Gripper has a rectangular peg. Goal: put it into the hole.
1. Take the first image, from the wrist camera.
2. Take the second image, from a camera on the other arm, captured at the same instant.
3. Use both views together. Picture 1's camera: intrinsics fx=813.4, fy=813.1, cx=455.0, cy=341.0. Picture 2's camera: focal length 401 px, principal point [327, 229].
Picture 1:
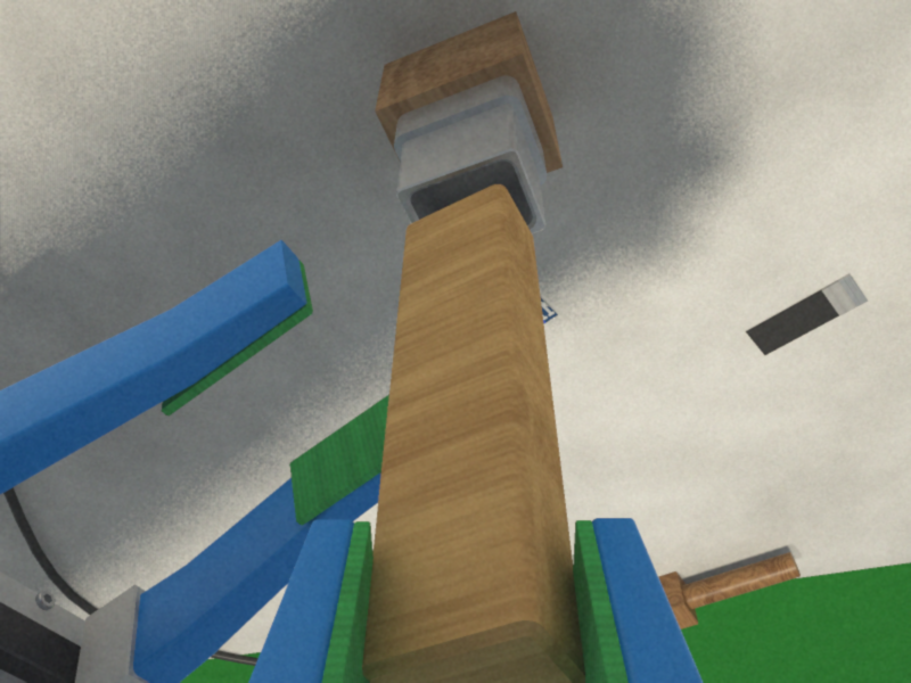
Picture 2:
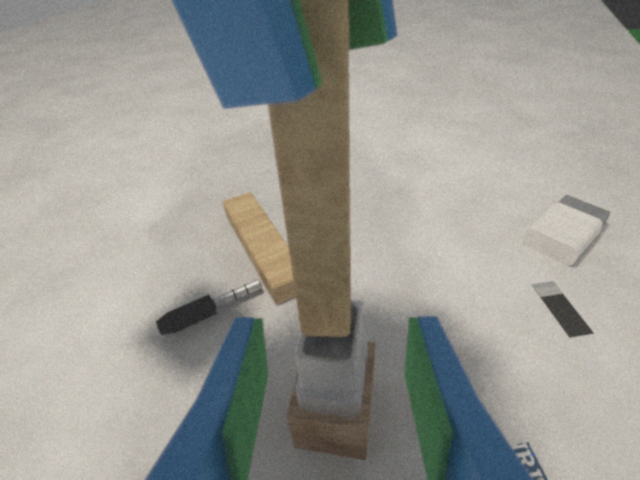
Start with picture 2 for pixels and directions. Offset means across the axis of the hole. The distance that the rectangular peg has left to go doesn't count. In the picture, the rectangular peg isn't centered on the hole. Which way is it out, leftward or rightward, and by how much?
Leftward, 1.0 mm

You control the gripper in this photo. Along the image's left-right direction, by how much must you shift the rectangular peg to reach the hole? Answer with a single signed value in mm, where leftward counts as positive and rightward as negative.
-1.0 mm

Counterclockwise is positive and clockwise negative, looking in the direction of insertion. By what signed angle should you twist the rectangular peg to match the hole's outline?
-6°

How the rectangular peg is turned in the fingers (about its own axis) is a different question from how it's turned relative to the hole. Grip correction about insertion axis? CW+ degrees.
+27°

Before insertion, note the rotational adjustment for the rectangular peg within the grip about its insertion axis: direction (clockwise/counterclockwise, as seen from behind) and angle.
Clockwise, 27°

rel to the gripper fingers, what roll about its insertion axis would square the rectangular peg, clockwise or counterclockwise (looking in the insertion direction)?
clockwise
